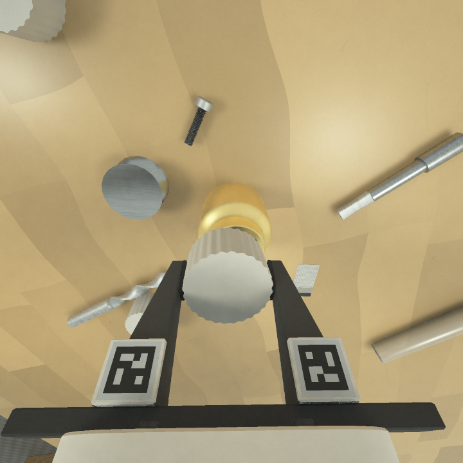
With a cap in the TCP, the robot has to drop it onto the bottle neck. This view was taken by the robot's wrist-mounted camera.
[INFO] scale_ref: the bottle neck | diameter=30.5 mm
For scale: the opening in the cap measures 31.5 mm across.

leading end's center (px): (226, 261)
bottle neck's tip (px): (235, 250)
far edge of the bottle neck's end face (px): (236, 272)
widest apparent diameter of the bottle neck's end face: 56 px
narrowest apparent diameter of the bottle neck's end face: 46 px
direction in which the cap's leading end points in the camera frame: [-0.06, -0.43, 0.90]
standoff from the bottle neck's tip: 11.6 mm
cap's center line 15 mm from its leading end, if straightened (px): (226, 284)
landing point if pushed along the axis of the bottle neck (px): (226, 247)
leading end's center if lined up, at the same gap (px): (236, 265)

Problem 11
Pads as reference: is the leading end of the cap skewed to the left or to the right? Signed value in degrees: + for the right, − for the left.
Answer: -2.4

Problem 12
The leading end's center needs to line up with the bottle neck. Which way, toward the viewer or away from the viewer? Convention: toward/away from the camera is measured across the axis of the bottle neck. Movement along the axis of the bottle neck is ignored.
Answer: away

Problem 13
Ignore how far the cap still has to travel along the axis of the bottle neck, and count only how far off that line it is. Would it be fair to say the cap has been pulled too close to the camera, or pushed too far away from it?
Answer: pulled

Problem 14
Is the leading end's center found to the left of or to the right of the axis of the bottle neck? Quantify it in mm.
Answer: left, 4.9 mm

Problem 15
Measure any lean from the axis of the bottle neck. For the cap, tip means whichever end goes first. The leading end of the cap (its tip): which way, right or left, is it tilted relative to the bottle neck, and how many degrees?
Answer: Left, 2.5°

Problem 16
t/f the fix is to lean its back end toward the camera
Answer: false

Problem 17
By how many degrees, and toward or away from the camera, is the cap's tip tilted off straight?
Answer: 5.3 degrees, away from the camera.
